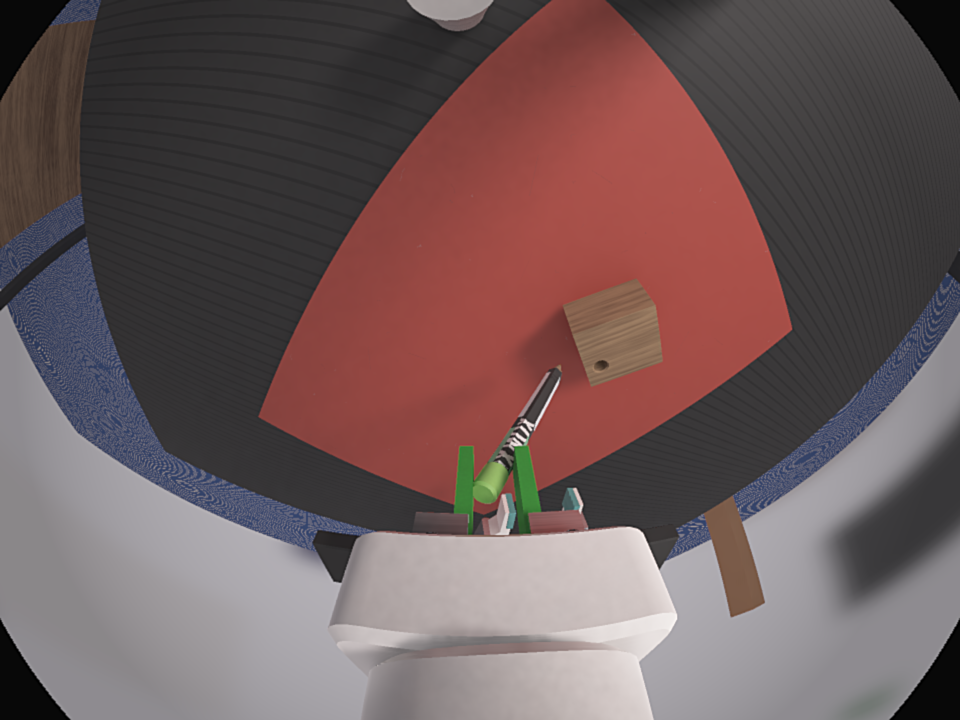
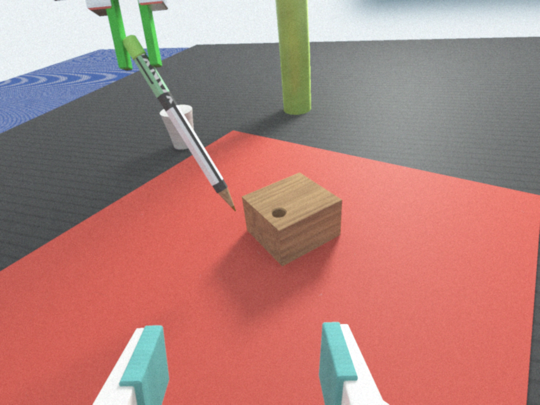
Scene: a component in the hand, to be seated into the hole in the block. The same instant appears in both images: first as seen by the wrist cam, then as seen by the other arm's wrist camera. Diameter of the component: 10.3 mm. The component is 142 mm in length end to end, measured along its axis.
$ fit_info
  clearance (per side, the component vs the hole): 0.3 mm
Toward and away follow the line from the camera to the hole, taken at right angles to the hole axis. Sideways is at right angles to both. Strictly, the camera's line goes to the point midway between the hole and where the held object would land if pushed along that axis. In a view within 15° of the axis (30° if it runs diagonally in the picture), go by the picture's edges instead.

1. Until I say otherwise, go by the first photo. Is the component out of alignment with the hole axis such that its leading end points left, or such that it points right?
right

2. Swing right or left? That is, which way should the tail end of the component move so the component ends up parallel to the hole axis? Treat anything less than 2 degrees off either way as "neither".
right

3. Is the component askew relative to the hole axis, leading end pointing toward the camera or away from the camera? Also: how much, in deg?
away, 29.3 degrees

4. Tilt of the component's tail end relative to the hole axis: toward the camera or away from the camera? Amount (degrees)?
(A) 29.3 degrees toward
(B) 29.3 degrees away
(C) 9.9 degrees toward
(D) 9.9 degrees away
A

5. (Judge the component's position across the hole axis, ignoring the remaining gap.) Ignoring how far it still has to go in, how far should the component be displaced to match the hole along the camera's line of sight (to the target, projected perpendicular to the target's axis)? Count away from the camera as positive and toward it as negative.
+17.7 mm

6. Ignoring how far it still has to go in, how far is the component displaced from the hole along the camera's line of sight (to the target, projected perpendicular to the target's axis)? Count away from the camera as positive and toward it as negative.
-17.7 mm
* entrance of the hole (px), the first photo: [600, 366]
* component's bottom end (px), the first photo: [560, 365]
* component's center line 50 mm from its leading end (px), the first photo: [544, 392]
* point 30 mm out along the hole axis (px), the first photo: [611, 396]
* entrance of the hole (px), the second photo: [278, 212]
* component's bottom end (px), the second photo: [235, 211]
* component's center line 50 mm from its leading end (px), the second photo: [201, 155]
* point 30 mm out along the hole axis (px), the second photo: [275, 179]
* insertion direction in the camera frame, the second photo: [0.08, 0.81, 0.58]
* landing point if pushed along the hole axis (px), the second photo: [236, 214]
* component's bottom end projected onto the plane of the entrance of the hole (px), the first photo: [559, 361]
